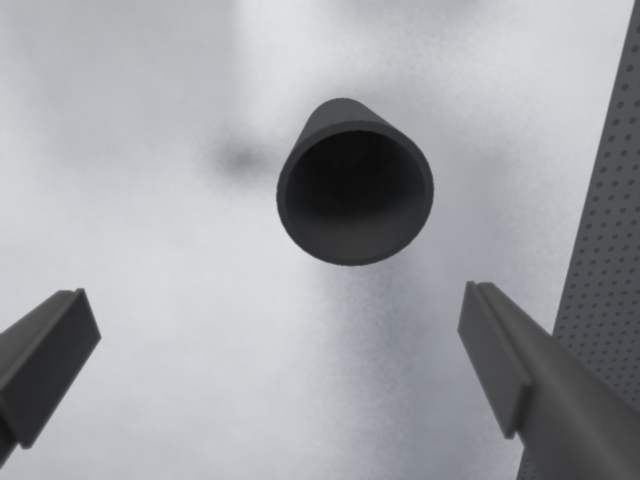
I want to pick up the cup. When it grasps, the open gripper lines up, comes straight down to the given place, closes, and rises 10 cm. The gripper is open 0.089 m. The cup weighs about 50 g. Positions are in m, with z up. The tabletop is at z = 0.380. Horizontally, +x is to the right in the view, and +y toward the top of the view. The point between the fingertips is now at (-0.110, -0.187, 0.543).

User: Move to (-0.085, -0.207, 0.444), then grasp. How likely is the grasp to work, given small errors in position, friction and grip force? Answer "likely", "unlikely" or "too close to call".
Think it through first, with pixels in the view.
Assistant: Open fingertips: (254, 211) and (442, 207)
Their height above the table: 0.064 m
Way in: clear.
The fingers overlap it by 0.029 m from their tips.
Width at the pads: 0.057 m
Once gripped, the pads press on it about 20° from head-on.
Weight: about 50 g
Center of mass: (346, 160), 0.019 m horizontally from the middle of where it's gripped
The pads can hold that.
Answer: likely

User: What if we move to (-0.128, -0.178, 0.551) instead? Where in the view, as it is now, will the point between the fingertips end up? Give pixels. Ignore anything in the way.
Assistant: (186, 302)

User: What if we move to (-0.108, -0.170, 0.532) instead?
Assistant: (284, 226)

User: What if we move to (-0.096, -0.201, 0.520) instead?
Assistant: (331, 298)

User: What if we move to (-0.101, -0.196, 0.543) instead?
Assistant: (316, 336)

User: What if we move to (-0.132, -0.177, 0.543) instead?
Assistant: (181, 274)

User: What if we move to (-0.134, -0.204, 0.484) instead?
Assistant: (228, 246)

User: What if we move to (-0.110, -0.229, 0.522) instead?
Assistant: (288, 367)
